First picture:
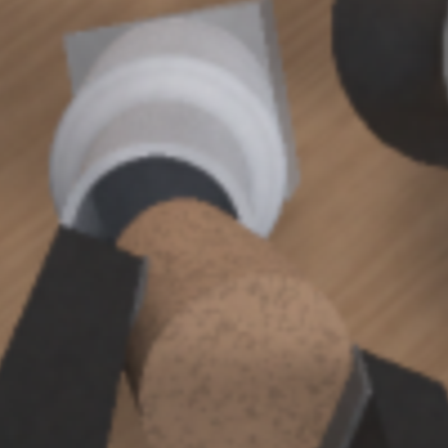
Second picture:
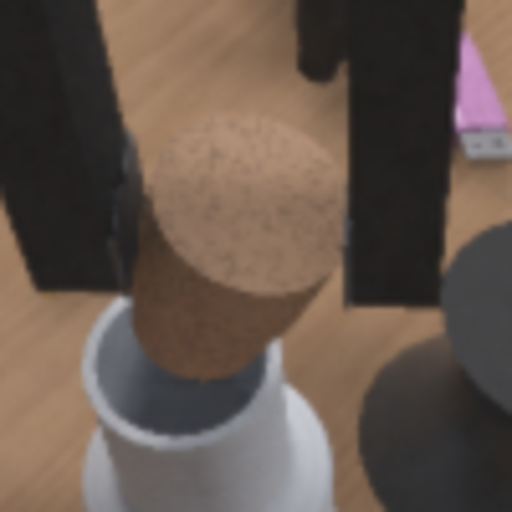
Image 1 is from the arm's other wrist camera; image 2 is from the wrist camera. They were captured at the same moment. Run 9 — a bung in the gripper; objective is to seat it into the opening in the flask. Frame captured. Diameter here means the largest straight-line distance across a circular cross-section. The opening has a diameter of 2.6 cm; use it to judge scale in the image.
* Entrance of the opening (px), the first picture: x=156, y=240
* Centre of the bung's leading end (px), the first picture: x=177, y=266
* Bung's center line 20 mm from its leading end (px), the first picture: x=218, y=332
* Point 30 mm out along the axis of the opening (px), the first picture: x=145, y=311
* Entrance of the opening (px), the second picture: x=181, y=358
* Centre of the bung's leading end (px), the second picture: x=197, y=317
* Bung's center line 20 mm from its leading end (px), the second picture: x=231, y=249
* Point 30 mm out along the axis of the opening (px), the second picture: x=158, y=250
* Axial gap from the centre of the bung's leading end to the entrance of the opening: 11 mm
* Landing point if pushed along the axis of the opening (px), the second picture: x=204, y=353
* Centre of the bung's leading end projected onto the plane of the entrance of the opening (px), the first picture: x=179, y=243
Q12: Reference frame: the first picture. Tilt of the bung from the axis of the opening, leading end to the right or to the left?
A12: Left
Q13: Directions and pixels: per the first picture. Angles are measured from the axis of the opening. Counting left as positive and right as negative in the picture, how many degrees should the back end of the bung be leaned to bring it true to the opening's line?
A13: 17.9°
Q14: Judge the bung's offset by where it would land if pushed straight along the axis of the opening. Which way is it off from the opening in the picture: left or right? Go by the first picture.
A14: Right
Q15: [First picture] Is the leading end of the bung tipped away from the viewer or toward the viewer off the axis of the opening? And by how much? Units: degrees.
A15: 5.2° toward
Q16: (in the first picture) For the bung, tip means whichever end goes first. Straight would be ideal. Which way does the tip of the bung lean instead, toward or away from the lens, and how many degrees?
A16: Toward the lens, 5.2°
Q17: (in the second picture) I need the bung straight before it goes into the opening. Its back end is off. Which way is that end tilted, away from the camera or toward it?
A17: Toward the camera.
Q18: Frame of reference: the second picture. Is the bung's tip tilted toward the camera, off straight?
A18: No.
